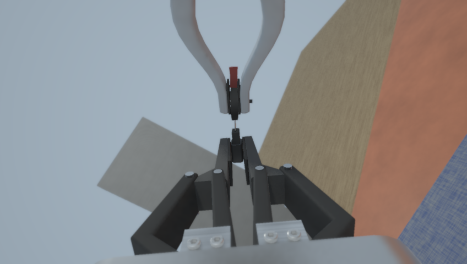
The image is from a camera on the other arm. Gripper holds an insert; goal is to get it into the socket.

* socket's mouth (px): [235, 130]
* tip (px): [235, 130]
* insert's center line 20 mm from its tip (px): [234, 102]
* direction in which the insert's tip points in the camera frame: [0.02, 0.96, 0.27]
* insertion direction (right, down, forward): [0.07, 0.92, 0.38]
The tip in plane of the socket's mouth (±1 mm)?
yes
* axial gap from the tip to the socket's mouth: 0.3 mm
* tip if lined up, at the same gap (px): [235, 130]
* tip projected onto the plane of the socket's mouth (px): [235, 130]
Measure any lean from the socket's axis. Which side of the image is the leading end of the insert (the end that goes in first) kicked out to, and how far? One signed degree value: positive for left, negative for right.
3°
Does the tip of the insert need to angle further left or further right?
Further right
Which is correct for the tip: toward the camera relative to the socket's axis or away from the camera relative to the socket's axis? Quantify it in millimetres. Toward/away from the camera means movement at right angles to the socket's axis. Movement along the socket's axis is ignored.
away, 0.1 mm
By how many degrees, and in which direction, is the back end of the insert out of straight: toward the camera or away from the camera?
7°, away from the camera
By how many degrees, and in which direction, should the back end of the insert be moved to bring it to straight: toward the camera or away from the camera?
7°, toward the camera
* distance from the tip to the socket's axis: 0.2 mm
